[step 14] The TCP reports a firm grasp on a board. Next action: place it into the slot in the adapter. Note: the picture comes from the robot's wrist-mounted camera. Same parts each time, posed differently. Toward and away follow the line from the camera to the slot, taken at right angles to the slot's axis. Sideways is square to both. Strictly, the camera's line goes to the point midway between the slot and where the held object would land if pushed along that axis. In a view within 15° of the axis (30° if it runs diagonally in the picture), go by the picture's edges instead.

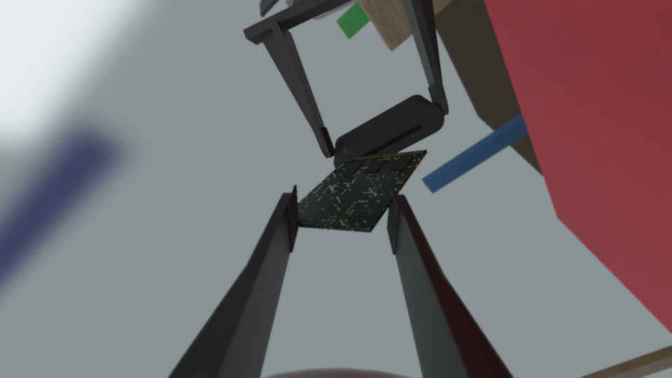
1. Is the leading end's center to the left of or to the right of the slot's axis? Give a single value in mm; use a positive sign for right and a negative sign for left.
-0.3
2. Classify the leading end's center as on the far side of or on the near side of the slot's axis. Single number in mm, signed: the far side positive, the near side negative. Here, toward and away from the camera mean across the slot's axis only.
0.5
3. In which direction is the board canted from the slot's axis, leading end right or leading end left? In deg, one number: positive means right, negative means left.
31
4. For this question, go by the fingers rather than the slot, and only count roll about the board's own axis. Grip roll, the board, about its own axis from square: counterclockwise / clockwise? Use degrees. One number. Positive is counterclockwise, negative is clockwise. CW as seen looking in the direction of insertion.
23

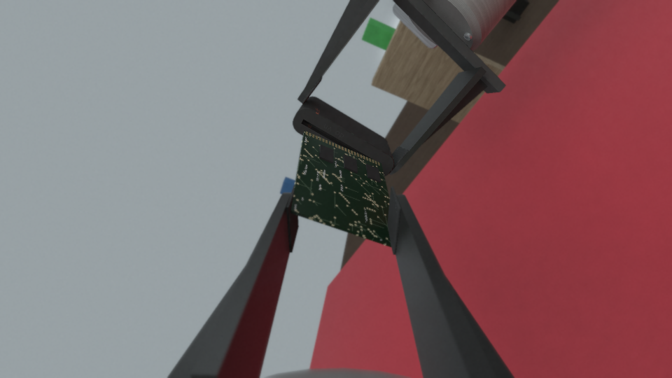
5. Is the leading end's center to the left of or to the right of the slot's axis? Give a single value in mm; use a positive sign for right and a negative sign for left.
3.4
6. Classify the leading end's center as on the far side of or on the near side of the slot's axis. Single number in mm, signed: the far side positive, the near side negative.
-1.2
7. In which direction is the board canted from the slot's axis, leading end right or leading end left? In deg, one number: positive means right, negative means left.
-3
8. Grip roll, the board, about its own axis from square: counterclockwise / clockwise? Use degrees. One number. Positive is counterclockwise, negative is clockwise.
-26

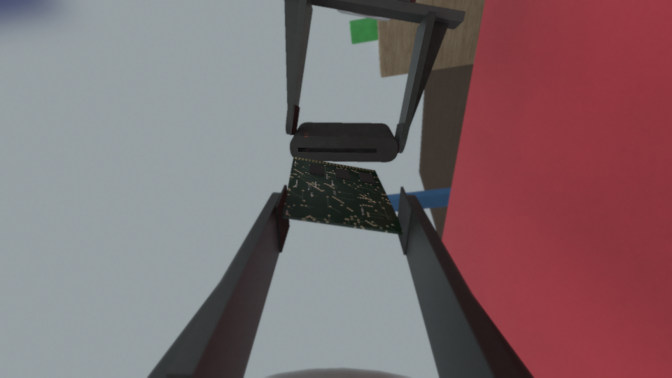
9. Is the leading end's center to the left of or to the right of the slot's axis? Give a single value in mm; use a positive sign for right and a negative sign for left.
-0.9
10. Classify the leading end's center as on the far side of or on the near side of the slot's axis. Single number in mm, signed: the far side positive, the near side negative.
3.1
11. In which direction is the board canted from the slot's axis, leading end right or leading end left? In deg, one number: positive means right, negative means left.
-5
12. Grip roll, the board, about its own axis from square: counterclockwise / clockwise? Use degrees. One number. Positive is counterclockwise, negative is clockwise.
-11

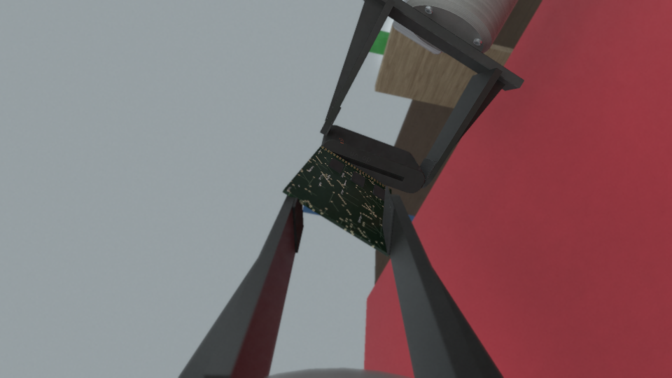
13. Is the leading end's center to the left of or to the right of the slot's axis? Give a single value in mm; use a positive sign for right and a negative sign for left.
-6.6
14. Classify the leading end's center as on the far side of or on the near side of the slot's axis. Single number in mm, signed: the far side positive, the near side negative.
-3.7
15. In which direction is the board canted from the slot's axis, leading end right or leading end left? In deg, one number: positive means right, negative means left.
8
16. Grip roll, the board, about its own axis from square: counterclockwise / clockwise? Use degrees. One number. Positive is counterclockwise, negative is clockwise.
-30

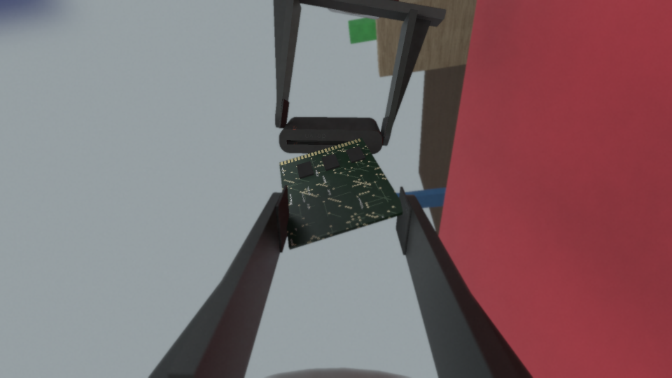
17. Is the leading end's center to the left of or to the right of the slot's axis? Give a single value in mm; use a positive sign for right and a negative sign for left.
-1.2
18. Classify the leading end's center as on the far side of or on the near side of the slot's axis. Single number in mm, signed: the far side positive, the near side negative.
-3.9
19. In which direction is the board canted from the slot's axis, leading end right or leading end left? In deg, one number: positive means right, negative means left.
-15
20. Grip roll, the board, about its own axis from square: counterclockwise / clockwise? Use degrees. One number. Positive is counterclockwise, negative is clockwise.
13

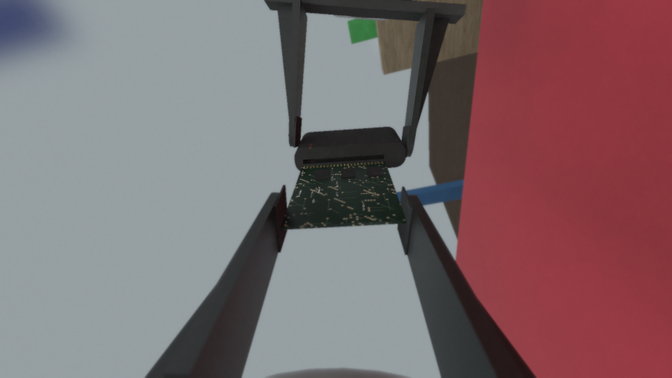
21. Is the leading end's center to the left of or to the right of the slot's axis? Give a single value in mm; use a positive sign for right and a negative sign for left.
0.0
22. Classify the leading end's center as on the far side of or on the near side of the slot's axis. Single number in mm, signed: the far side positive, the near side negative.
0.0
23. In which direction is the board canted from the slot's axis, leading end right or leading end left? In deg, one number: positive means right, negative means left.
0
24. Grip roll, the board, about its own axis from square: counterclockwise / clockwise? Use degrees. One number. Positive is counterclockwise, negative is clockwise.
5

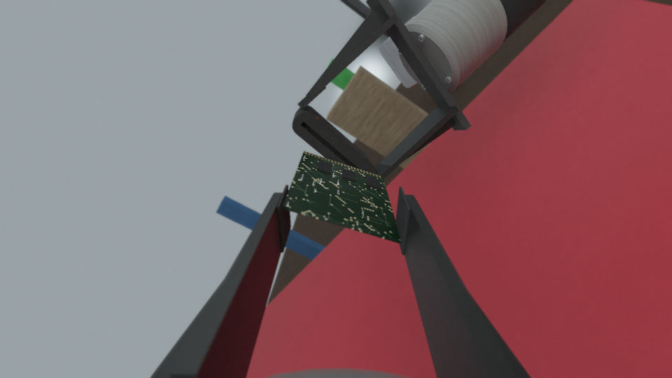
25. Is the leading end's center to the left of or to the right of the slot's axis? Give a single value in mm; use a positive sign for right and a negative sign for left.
3.6
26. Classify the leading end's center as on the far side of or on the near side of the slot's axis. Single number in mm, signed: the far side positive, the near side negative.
5.3
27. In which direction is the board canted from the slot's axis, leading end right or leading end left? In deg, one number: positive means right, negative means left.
7
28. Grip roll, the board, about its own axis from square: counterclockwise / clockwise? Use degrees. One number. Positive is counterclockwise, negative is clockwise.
-18

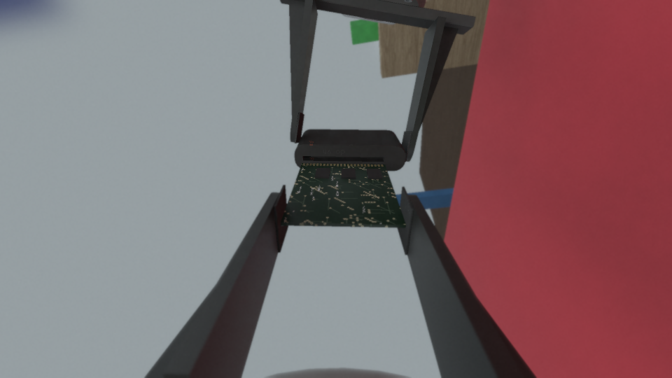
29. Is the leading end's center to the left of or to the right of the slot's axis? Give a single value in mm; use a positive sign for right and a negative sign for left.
0.0
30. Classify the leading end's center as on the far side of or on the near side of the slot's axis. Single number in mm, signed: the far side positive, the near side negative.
0.0
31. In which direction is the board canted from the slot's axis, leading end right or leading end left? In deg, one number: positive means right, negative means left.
0
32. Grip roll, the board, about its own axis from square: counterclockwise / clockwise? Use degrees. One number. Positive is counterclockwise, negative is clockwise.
0
